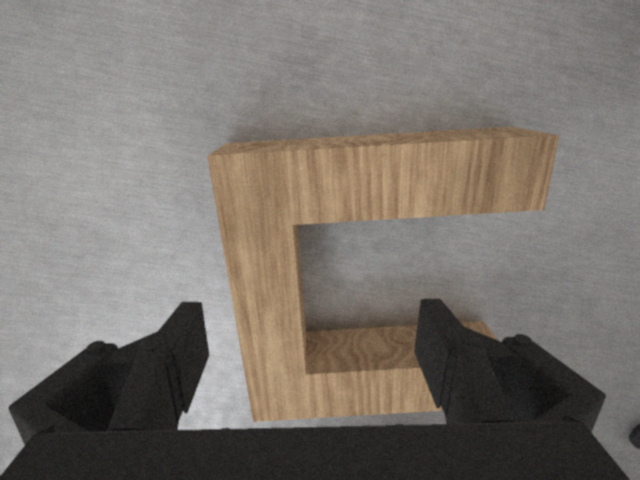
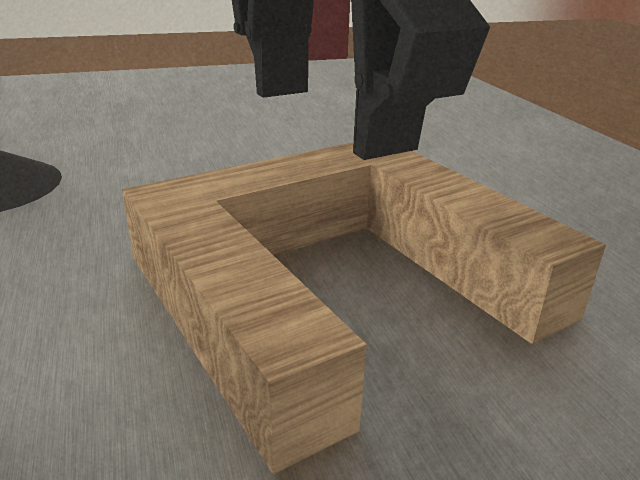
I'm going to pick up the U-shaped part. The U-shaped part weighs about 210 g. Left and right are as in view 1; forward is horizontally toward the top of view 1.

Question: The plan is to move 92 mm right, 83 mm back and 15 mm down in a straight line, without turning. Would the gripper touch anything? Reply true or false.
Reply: false
